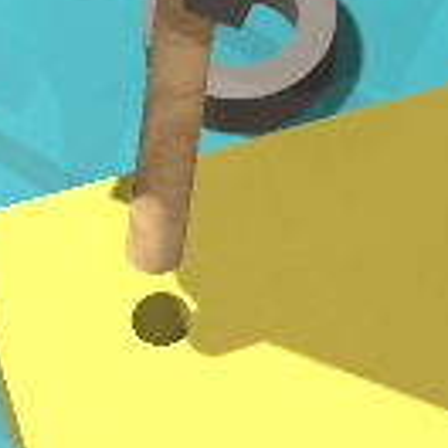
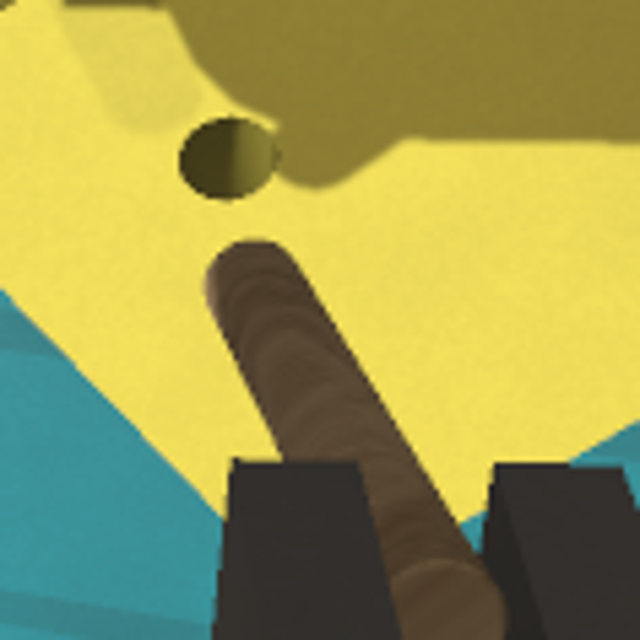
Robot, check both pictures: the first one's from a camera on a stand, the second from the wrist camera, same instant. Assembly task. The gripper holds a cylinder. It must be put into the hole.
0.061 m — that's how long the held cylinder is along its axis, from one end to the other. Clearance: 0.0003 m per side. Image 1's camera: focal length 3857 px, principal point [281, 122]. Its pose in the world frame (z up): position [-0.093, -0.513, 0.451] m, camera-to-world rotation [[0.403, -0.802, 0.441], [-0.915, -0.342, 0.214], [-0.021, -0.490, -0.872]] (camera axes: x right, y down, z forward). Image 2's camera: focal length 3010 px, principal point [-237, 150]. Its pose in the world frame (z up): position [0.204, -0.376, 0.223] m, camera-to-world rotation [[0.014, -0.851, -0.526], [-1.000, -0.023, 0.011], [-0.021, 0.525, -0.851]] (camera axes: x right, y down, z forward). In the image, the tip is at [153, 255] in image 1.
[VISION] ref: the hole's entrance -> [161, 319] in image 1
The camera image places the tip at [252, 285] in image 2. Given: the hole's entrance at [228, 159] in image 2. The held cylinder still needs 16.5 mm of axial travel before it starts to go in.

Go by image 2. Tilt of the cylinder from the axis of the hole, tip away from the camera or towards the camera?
Away
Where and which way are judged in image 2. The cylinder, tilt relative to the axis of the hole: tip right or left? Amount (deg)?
5° left
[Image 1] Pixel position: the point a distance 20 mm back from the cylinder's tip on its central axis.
[169, 134]
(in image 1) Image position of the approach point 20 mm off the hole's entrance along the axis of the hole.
[153, 242]
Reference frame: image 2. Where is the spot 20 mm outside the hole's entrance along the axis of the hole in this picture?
[260, 313]
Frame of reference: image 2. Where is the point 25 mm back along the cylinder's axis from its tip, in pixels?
[315, 398]
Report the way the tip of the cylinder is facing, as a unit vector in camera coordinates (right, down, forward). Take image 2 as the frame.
[0.01, -0.24, 0.97]
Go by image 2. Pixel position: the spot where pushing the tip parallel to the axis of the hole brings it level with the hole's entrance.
[226, 159]
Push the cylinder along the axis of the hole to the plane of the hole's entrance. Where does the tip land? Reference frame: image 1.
[160, 318]
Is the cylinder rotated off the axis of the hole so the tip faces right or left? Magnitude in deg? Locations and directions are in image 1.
9° left
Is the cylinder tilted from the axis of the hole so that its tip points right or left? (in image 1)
Left
